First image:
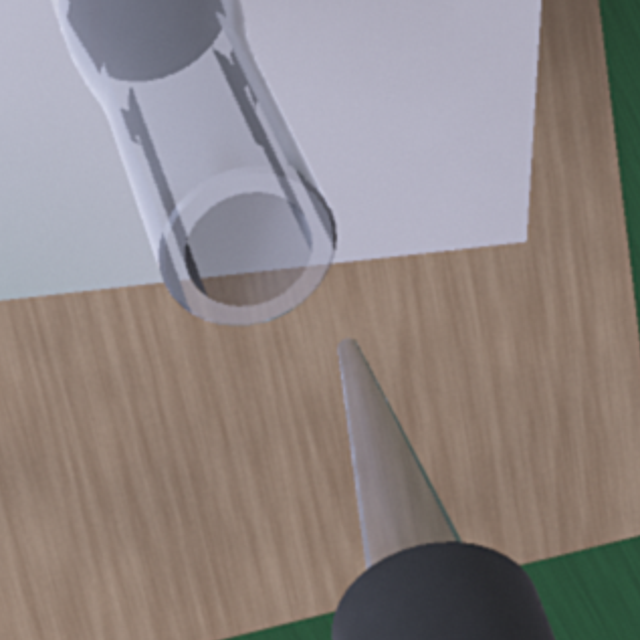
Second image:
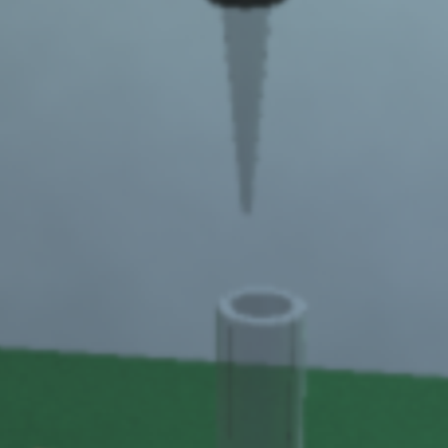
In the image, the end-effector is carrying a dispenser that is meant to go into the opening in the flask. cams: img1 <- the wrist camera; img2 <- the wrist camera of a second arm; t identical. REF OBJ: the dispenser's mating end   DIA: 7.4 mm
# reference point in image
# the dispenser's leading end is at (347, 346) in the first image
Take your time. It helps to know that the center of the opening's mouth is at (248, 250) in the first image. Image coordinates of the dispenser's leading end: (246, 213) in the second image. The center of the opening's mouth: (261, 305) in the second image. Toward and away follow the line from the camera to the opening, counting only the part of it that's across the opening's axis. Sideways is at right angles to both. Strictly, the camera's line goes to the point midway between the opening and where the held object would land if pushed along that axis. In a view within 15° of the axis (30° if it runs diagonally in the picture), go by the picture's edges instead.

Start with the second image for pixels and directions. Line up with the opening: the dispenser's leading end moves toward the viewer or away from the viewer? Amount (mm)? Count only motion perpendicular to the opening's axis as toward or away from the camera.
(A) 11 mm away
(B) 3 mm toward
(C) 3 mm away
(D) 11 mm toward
C

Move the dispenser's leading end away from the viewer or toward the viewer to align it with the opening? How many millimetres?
away, 3 mm

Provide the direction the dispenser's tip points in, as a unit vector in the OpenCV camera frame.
[0.01, 0.87, 0.49]

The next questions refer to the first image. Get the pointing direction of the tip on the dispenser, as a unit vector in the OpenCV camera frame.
[0.03, -0.58, 0.81]

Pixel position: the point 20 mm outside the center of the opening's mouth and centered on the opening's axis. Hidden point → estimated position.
(300, 374)

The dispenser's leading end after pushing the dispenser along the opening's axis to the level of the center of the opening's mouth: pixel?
(302, 247)

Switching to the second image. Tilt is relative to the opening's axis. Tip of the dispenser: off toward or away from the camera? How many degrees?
Toward, 4°

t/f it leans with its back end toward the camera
false

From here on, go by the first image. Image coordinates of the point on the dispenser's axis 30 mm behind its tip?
(428, 601)

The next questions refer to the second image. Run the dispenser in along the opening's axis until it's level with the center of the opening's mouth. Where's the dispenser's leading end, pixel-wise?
(245, 313)

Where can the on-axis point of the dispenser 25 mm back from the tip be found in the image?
(246, 44)

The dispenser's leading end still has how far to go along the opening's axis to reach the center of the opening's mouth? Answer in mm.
16 mm

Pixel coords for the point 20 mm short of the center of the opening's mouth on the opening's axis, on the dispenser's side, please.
(264, 182)

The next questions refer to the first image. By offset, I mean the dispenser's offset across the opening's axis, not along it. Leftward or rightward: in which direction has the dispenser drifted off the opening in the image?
Rightward

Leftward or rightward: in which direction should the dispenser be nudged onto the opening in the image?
Leftward
